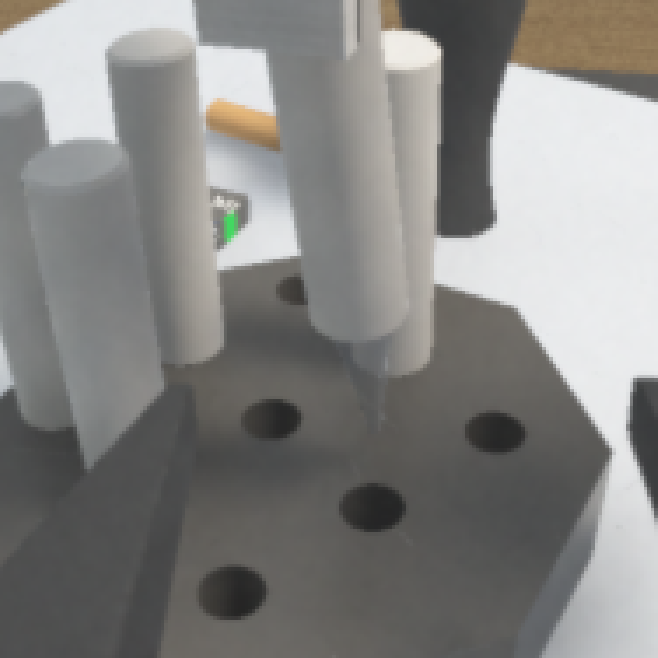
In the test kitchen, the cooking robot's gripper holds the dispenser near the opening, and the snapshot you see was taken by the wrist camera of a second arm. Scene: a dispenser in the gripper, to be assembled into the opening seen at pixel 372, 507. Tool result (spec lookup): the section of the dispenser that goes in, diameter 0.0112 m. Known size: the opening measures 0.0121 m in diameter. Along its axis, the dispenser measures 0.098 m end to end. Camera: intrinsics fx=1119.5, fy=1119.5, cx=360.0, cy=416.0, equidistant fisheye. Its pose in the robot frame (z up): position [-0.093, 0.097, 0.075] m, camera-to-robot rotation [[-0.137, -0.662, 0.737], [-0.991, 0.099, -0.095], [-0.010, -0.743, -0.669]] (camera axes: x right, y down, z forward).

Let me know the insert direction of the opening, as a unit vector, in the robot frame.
[0.00, 0.00, -1.00]
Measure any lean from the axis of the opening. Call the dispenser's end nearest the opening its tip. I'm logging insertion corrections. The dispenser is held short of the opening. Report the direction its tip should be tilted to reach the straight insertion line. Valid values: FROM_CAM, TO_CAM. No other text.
TO_CAM
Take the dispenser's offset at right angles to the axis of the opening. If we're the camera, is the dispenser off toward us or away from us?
away from us
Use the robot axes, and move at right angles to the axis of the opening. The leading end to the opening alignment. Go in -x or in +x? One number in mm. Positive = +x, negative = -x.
-11.7
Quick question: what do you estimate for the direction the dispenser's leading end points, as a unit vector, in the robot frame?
[0.06, -0.10, -0.99]
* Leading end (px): x=375, y=428
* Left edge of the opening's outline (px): x=339, y=507
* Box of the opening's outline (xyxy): [339, 483, 405, 531]
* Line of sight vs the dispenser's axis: 44 degrees
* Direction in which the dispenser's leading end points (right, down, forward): [0.10, 0.69, 0.72]
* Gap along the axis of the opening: 8.3 mm
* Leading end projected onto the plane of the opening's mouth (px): x=375, y=461
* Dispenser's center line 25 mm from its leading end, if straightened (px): x=375, y=320
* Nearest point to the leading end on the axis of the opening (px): x=372, y=474
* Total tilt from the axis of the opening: 7 degrees
